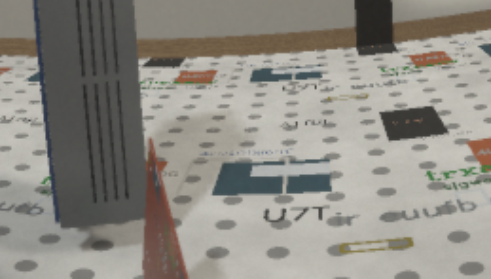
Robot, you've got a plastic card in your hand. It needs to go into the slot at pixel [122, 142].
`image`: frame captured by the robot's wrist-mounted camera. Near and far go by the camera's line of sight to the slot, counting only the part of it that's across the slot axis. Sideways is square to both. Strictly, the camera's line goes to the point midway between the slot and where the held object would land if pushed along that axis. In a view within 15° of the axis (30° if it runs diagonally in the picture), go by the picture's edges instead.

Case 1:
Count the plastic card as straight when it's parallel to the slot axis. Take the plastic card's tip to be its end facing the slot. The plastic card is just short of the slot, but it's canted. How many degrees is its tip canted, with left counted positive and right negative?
-7.0°
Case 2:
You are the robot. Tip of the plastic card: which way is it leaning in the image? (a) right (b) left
a
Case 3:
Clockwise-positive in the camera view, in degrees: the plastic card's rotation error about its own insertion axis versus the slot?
5.9°
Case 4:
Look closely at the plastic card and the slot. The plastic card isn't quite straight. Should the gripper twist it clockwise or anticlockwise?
anticlockwise
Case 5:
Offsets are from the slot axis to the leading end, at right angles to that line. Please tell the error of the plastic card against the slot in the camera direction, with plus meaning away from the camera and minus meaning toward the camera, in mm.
+7.9 mm
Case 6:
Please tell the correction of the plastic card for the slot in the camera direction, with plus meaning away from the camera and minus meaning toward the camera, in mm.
-7.9 mm
